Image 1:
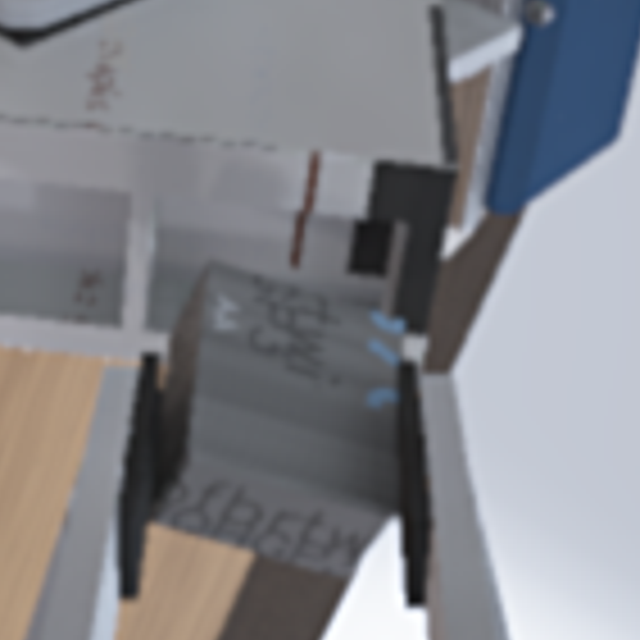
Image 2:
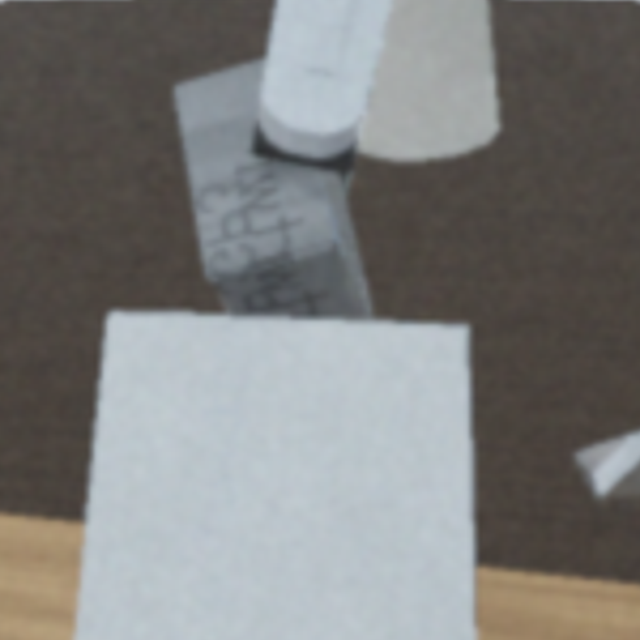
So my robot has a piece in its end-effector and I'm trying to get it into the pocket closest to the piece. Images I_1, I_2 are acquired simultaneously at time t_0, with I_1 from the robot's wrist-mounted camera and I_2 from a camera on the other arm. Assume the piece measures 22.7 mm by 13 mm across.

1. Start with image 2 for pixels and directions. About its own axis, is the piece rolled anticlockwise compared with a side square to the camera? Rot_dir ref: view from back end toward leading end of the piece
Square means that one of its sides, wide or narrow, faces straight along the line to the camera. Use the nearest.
no

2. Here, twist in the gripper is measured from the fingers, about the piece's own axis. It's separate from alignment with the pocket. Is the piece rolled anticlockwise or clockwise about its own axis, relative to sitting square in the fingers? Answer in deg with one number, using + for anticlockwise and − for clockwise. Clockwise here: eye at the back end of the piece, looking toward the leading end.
-21

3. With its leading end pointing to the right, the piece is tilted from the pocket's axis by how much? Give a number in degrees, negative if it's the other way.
11

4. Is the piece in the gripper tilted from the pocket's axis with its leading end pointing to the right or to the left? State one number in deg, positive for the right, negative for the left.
11

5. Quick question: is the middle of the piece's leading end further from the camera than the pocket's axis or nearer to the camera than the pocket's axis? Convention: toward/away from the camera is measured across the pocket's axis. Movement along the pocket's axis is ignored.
nearer

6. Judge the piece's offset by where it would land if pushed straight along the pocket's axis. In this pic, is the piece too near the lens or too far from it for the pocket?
Too near

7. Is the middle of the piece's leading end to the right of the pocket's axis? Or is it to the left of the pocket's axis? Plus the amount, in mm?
2.6 mm right

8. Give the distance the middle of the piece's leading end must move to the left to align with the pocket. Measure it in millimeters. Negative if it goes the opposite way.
2.6

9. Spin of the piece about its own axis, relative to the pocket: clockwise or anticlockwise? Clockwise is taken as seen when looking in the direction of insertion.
clockwise
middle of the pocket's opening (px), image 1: (272, 278)
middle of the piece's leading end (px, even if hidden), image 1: (285, 322)
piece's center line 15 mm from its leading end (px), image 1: (278, 428)
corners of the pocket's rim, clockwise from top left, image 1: (154, 194), (407, 223), (382, 358), (142, 331)
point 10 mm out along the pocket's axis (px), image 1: (268, 330)
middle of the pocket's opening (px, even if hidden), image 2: (270, 428)
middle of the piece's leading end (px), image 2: (300, 324)
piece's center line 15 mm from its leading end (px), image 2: (277, 212)
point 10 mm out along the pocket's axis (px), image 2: (273, 346)
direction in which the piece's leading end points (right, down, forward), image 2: [0.14, 0.88, -0.46]
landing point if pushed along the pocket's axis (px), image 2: (296, 421)
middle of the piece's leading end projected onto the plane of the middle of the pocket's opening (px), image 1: (288, 262)
